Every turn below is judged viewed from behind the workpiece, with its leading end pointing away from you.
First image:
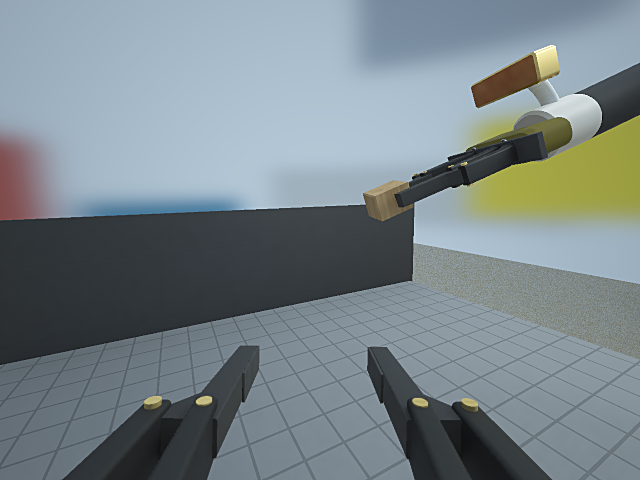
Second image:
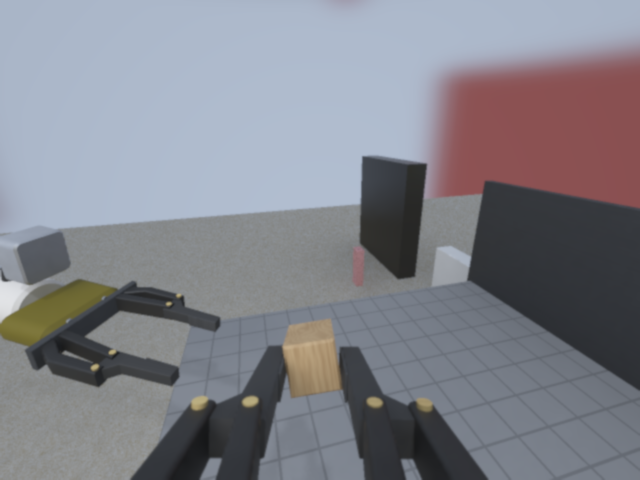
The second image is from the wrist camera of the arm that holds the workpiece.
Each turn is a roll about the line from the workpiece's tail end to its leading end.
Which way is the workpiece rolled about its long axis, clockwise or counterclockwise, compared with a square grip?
counterclockwise
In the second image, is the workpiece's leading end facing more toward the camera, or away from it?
away
